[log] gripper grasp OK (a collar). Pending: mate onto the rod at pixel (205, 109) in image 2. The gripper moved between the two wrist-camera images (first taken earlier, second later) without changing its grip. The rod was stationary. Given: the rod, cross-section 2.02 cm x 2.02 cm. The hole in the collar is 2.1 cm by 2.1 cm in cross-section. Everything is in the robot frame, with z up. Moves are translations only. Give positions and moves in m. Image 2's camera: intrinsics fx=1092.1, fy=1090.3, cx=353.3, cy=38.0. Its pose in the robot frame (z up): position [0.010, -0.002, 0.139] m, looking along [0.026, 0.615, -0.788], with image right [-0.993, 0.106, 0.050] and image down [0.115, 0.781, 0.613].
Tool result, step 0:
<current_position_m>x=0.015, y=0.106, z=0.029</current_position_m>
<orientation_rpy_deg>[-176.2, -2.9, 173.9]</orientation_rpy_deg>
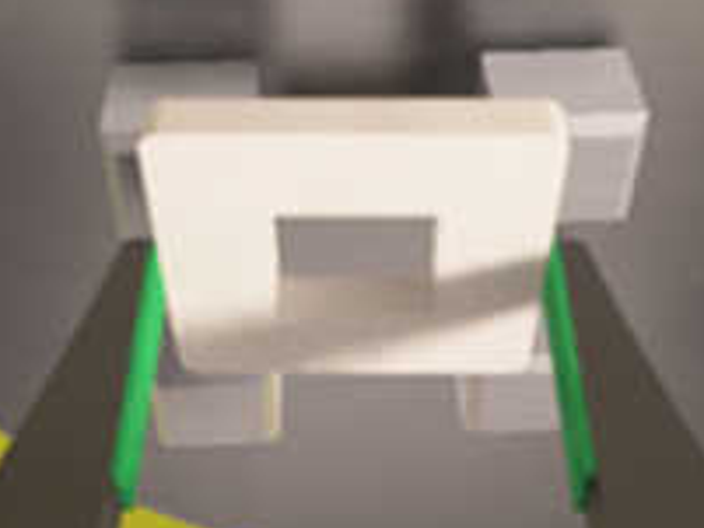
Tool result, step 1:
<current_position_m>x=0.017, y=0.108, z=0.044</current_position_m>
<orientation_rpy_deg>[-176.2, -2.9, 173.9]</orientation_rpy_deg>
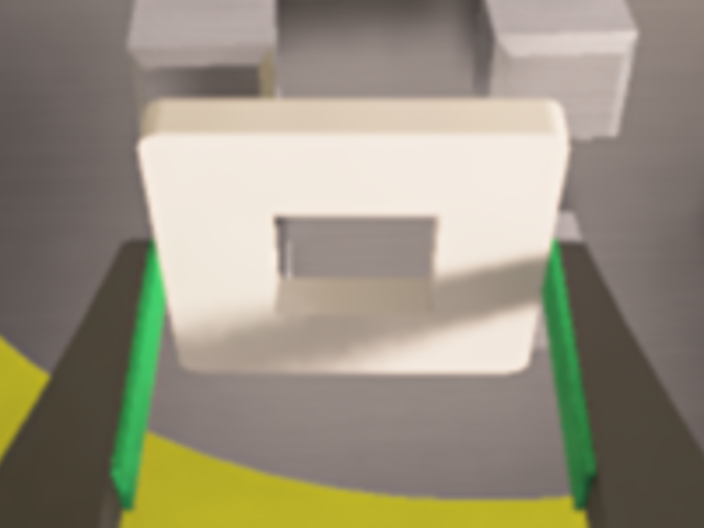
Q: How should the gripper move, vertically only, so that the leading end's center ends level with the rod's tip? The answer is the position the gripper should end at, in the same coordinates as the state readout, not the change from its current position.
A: x=0.017, y=0.108, z=0.024
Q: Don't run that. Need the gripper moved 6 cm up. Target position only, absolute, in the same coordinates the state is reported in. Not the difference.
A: x=0.017, y=0.108, z=0.104
